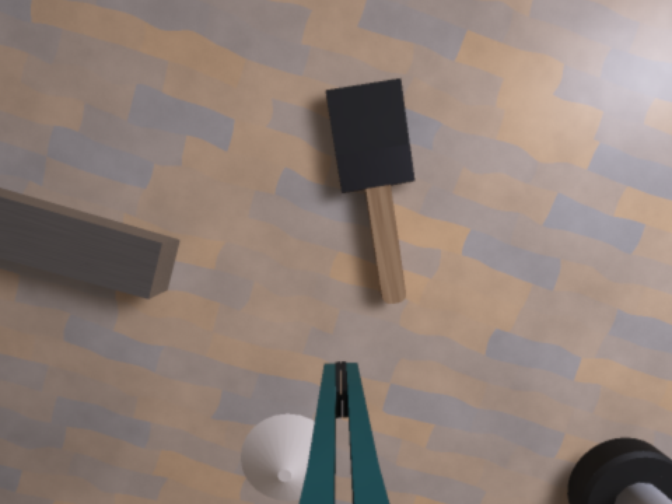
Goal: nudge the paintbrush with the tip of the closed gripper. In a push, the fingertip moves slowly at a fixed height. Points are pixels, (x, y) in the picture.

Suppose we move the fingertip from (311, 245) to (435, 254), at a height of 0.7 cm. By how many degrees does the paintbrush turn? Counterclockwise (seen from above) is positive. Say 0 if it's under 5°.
30
